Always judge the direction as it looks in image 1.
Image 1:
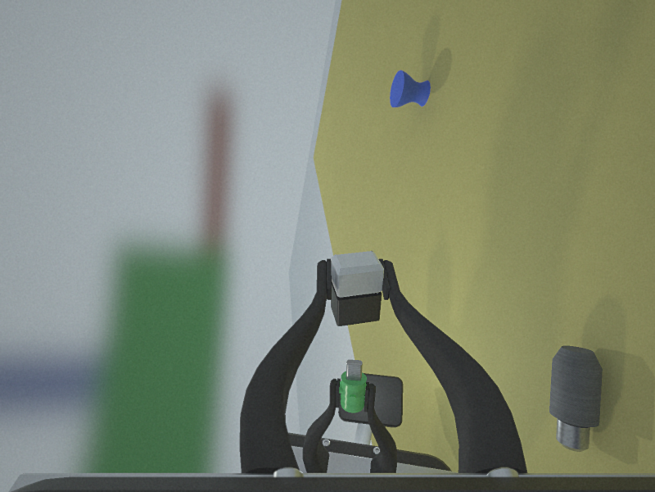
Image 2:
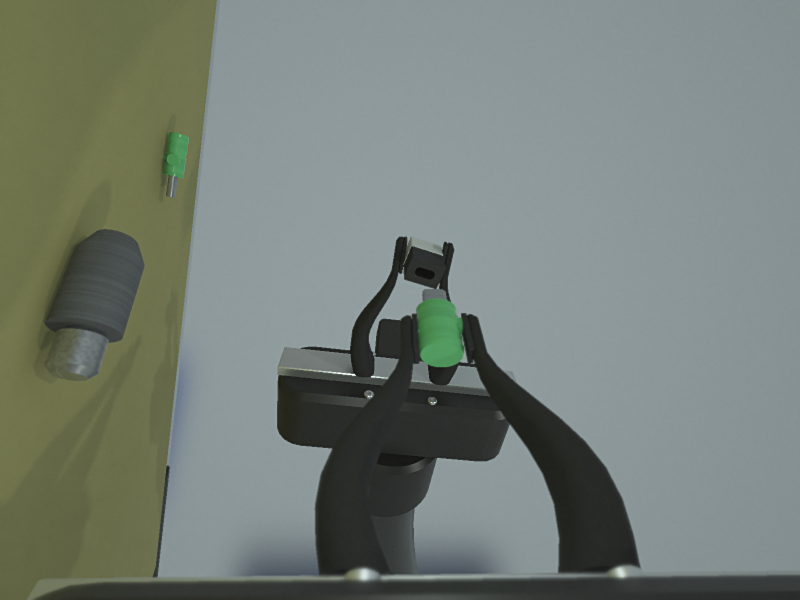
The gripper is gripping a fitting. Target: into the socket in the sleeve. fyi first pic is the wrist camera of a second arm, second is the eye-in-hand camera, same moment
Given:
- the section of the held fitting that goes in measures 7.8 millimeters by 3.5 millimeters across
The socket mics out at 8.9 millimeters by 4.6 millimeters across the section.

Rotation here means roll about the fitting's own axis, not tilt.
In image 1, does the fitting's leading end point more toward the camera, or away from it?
Toward

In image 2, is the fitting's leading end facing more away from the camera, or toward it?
Away
